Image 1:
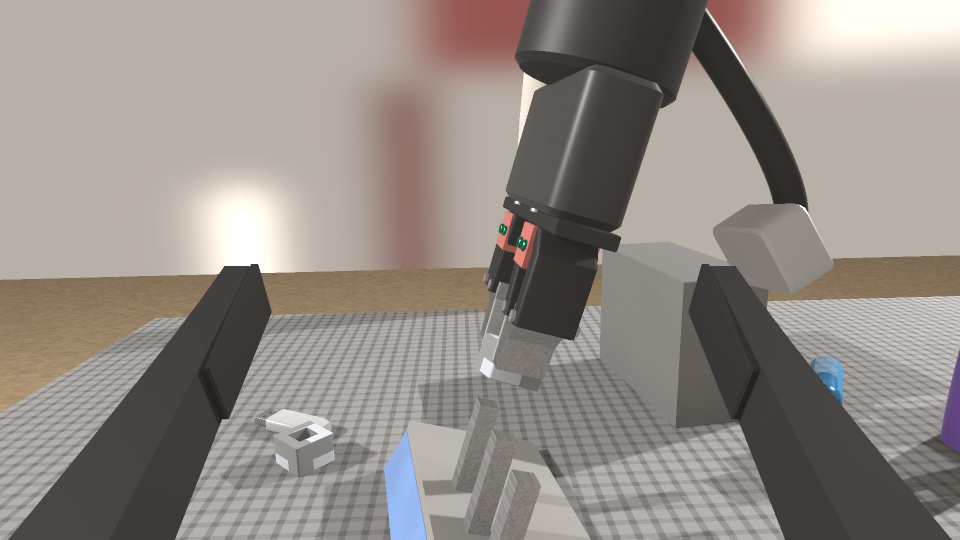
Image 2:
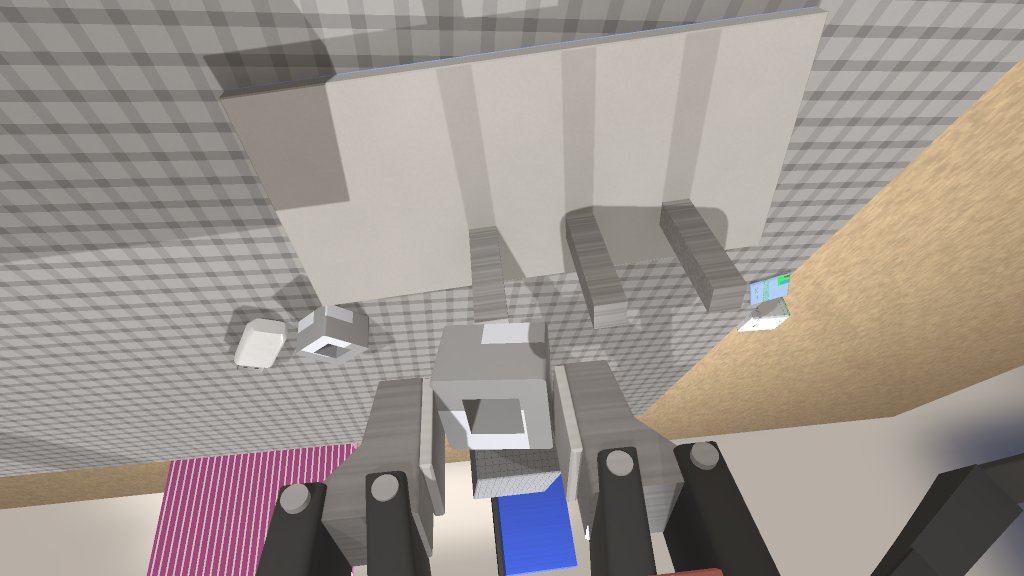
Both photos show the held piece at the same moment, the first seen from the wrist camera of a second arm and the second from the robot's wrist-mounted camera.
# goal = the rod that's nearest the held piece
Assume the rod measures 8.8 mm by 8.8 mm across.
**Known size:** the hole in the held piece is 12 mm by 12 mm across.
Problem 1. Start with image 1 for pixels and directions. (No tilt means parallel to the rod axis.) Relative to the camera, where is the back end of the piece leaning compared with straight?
Away from the camera
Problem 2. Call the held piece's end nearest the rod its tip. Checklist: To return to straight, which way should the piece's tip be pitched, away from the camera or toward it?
The tip should be pitched 10° away from the camera.
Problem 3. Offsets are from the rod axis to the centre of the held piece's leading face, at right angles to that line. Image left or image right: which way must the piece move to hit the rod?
Image left
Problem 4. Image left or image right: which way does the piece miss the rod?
Image right
